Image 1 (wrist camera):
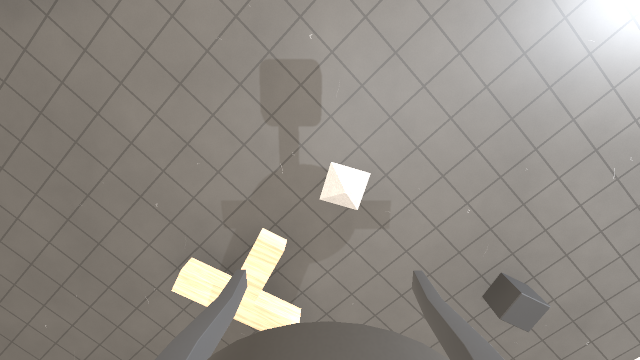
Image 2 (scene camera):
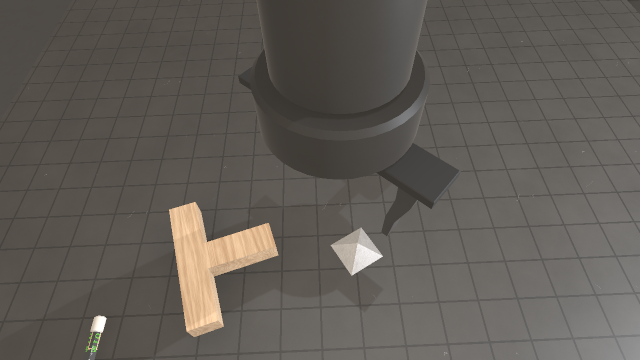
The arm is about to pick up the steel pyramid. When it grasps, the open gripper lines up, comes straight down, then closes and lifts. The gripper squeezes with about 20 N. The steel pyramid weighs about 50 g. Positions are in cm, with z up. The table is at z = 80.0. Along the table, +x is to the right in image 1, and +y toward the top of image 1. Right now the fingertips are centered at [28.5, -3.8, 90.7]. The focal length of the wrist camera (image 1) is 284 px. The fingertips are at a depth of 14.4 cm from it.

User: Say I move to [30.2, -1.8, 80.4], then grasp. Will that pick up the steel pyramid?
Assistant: No.

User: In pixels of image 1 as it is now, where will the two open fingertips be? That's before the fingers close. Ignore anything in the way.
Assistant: [299, 182] and [400, 182]

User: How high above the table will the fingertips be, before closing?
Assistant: 0.4 cm

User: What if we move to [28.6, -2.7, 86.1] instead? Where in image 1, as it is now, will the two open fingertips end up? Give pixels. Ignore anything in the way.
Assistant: [266, 220] and [395, 220]

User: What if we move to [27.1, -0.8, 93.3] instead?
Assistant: [186, 253] and [402, 254]

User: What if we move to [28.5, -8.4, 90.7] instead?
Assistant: [252, 349] and [404, 351]

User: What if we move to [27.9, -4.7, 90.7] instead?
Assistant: [235, 292] and [398, 294]

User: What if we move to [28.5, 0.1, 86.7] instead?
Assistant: [259, 182] and [399, 182]

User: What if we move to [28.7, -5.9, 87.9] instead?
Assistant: [264, 279] and [400, 280]

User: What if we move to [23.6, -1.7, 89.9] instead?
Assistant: [154, 232] and [315, 233]

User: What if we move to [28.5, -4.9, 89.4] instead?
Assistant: [253, 281] and [404, 282]
